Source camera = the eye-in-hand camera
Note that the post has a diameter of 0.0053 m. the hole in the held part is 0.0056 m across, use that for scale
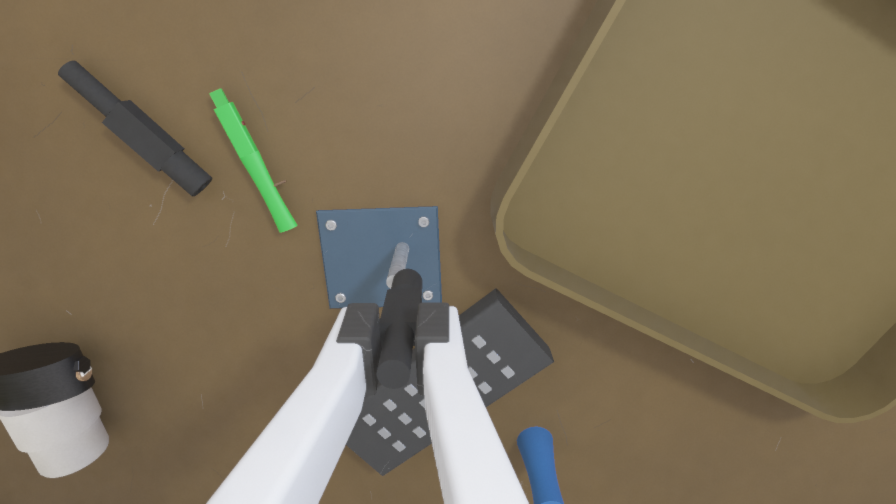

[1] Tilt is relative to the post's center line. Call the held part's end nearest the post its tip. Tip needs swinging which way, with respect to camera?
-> Toward the camera.
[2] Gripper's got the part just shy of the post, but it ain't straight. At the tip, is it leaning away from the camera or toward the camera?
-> Away
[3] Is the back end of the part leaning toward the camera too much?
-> Yes
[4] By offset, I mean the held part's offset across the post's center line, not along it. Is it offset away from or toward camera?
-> Toward
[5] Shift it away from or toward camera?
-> Away
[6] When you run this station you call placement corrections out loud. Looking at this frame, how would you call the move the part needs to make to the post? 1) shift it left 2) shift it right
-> 1
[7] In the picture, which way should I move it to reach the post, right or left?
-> left
